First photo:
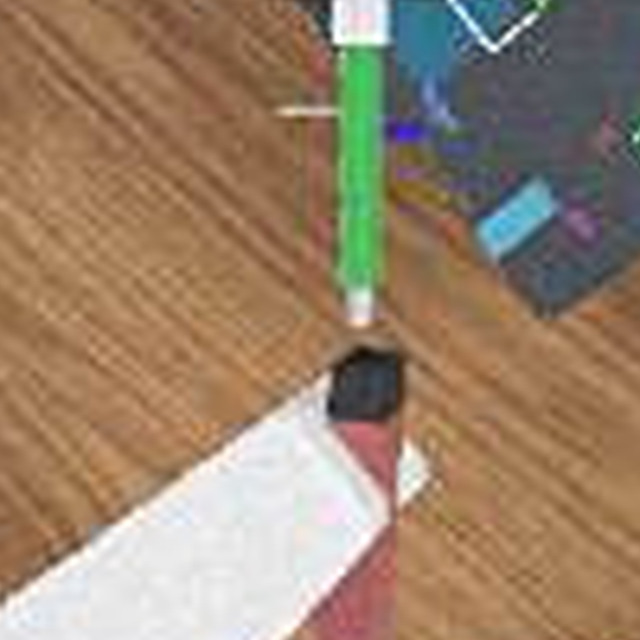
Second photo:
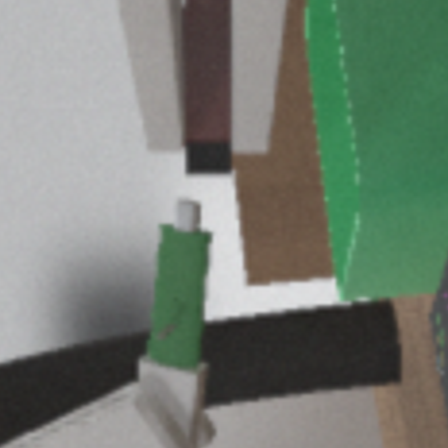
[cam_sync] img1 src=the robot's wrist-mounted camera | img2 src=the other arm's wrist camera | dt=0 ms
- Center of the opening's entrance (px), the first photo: (369, 356)
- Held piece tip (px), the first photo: (360, 318)
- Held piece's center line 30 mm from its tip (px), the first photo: (360, 64)
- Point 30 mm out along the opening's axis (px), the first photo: (383, 106)
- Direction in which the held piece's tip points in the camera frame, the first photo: [-0.01, 0.98, 0.19]
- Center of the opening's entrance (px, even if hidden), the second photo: (208, 172)
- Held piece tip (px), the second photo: (188, 201)
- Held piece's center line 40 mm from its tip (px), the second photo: (170, 393)
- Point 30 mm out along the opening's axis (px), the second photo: (209, 320)
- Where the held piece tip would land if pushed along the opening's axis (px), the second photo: (188, 173)
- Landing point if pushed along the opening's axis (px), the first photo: (357, 365)

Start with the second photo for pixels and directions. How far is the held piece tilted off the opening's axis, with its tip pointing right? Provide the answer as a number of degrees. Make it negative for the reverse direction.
6

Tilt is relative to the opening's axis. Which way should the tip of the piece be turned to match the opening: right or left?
Left

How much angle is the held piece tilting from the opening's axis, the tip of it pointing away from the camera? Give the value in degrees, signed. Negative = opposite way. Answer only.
1

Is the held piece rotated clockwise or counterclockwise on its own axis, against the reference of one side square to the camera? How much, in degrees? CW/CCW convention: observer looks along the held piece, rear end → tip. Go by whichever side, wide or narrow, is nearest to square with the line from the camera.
Can't tell exactly from this view: probably between 5 degrees counterclockwise and 71 degrees counterclockwise. A closer look or another angle would help.

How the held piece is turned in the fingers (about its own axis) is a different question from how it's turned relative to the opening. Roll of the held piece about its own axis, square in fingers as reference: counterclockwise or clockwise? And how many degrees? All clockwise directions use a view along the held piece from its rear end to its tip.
Can't tell exactly from this view: somewhere between 23 degrees clockwise and 14 degrees counterclockwise. A closer look or another angle would help.

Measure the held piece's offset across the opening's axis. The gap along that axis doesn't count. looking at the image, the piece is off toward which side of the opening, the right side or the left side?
the left side

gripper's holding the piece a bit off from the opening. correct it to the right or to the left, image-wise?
to the right

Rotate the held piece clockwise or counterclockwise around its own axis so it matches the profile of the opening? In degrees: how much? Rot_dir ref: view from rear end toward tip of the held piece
Hard to tell from this view: probably between 40 degrees clockwise and 3 degrees clockwise. I'd look again from closer, or from another side.

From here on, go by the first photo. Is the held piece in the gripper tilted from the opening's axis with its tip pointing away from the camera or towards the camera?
Away

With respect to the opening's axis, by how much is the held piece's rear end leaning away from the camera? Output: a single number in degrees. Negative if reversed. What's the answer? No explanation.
-5
